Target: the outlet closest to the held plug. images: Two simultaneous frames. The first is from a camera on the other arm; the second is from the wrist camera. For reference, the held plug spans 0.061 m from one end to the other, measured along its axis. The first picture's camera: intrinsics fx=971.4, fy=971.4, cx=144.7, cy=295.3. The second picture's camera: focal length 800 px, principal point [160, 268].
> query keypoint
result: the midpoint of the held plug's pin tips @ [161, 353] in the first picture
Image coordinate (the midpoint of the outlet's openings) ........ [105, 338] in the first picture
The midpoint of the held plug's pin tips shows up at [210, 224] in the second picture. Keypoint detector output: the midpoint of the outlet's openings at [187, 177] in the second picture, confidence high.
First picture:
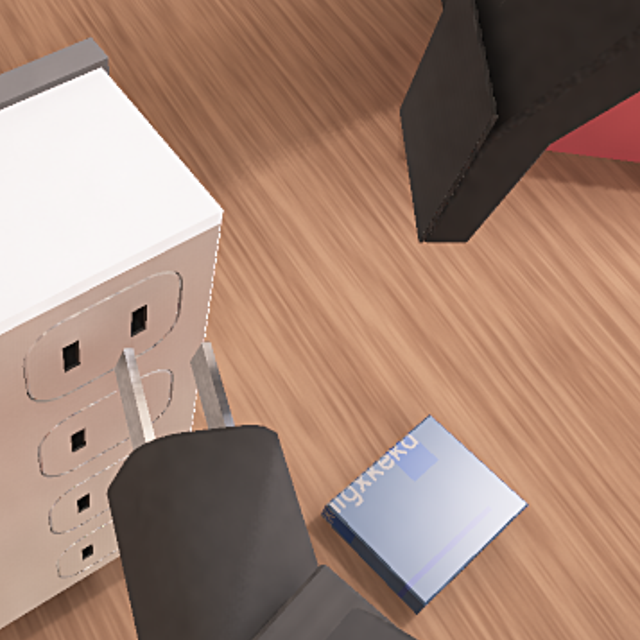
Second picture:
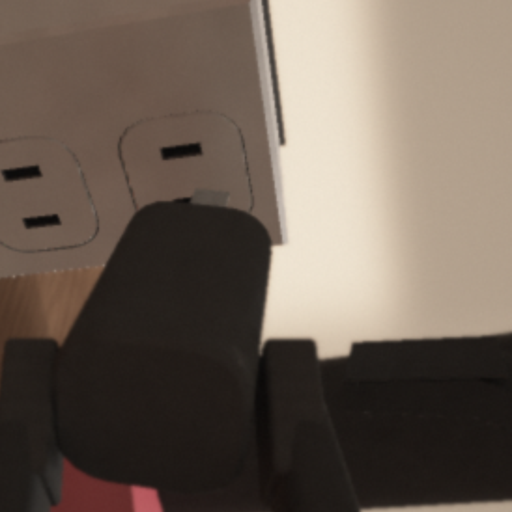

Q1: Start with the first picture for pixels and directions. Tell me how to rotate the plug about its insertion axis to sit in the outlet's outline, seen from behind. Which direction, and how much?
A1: Counterclockwise, 12 degrees

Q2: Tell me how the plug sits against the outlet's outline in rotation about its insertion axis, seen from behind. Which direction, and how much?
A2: Clockwise, 12 degrees

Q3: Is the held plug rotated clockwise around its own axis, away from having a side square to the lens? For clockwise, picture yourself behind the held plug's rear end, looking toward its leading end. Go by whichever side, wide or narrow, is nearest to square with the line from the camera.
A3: Yes

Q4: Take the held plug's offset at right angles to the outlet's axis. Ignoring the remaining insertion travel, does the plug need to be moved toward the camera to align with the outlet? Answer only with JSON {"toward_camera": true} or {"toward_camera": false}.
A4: {"toward_camera": false}

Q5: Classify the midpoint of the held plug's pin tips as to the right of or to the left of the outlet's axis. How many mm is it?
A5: 5.8 mm right

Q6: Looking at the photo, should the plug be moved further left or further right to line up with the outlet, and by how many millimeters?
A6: Further left, 5.8 mm

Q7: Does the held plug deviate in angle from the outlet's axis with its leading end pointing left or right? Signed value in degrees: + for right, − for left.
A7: 20

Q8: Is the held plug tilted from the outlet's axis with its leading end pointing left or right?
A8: Right

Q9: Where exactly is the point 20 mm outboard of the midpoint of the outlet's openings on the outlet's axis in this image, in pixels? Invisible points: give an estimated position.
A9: [173, 435]

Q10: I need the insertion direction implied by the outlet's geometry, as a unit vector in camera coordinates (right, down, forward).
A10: [-0.54, -0.71, 0.45]

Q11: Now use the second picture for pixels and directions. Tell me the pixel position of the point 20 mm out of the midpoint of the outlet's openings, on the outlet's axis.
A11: [184, 249]

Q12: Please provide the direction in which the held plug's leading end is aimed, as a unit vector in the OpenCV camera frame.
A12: [0.18, -0.44, 0.88]

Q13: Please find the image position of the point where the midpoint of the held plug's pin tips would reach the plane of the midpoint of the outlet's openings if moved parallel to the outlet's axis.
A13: [210, 194]

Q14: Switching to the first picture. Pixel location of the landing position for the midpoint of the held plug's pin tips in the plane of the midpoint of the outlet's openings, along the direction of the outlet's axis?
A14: [131, 312]

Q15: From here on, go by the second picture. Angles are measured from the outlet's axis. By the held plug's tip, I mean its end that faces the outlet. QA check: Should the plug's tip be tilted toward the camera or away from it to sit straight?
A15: The tip should be tilted 18° toward the camera.

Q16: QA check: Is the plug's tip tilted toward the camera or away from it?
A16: The tip is tilted 18° away from the camera.
